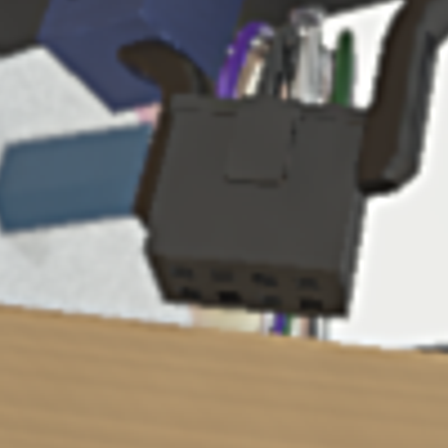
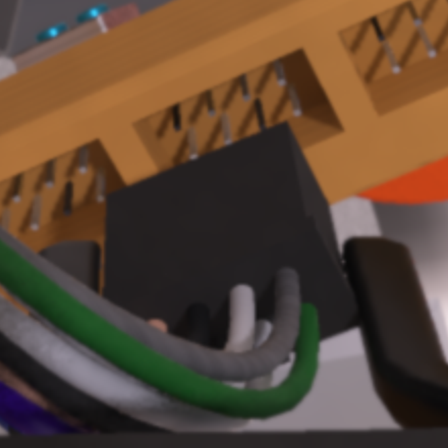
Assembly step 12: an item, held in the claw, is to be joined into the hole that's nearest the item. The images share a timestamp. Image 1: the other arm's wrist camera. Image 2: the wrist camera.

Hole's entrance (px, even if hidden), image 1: [257, 395]
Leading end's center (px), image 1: [247, 288]
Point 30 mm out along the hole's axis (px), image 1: [310, 140]
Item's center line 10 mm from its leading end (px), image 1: [264, 204]
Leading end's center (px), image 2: [217, 197]
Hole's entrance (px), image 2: [238, 127]
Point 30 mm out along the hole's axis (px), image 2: [263, 298]
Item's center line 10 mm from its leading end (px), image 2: [223, 257]
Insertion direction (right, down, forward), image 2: [-0.02, -0.40, 0.92]
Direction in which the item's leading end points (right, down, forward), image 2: [-0.01, -0.41, 0.91]
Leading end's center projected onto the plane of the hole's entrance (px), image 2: [211, 139]
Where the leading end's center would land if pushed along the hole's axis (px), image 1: [224, 391]
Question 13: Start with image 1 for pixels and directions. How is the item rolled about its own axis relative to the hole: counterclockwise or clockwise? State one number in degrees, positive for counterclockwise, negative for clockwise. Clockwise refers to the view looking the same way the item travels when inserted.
-1
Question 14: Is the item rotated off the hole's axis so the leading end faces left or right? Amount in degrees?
1 degree right
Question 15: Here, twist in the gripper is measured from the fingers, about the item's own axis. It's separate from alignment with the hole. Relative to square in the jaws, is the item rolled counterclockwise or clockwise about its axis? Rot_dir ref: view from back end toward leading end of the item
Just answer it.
Counterclockwise
